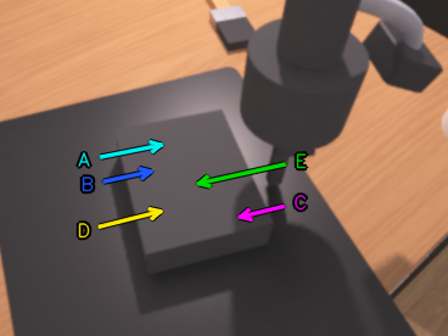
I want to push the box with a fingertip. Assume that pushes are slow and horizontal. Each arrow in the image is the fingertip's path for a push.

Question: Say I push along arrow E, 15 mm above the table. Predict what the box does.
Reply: It slides along with almost no turn.
